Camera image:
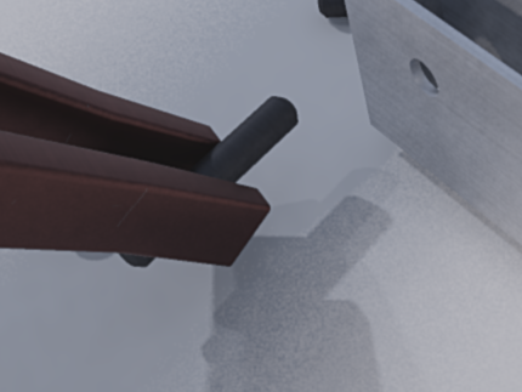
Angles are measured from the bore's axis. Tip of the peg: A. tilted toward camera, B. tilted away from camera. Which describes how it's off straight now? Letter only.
B

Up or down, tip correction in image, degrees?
Down 9.8°

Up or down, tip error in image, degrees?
Up 9.8°

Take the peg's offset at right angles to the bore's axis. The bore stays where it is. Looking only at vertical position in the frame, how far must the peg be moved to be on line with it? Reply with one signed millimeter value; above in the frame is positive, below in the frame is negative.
-9 mm

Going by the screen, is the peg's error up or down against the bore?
The error is up on the screen.

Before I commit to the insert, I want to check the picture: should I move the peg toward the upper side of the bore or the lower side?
Move it toward the lower side in the picture.

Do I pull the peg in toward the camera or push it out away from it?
Pull it in toward the camera, 32 mm.

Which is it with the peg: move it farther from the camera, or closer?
Move it closer to the camera, 32 mm.

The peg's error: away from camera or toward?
Away from the camera.
